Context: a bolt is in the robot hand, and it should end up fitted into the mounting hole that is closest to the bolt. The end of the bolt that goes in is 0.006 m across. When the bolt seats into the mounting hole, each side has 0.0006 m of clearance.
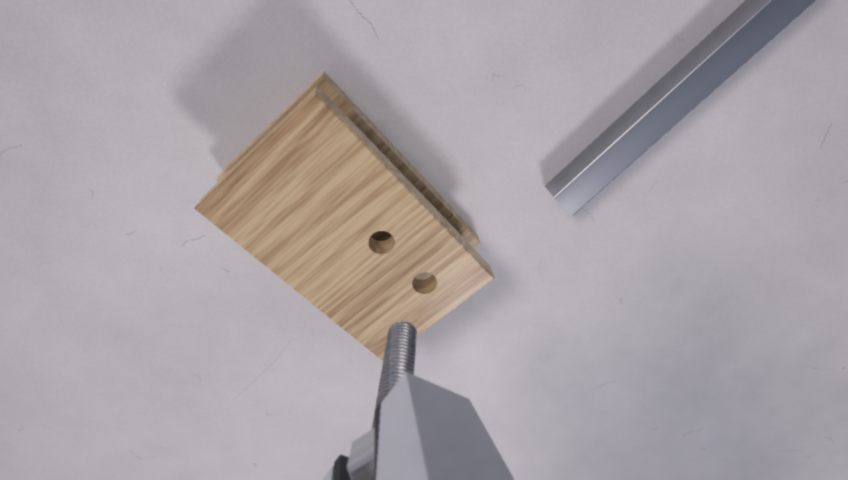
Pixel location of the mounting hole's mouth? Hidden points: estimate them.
(381, 242)
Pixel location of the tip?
(402, 332)
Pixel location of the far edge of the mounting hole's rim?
(382, 254)
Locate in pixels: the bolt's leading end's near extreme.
(402, 320)
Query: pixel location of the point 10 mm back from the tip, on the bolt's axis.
(398, 364)
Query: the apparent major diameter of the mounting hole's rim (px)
27
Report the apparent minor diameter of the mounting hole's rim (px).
23
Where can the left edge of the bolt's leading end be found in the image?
(388, 332)
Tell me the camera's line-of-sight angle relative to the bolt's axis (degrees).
35
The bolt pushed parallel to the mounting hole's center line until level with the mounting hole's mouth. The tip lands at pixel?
(394, 236)
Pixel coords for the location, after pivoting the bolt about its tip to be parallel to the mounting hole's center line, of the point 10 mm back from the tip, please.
(405, 366)
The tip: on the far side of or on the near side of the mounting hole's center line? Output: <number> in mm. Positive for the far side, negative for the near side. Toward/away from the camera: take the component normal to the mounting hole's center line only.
-1.6
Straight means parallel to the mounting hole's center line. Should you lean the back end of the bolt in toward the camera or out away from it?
away
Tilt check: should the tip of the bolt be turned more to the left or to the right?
left
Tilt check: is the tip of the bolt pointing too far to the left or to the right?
right
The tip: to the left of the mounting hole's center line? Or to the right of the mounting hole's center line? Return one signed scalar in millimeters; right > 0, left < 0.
+3.6
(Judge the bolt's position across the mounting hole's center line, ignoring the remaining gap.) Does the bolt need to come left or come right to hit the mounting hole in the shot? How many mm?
Left, 3.6 mm
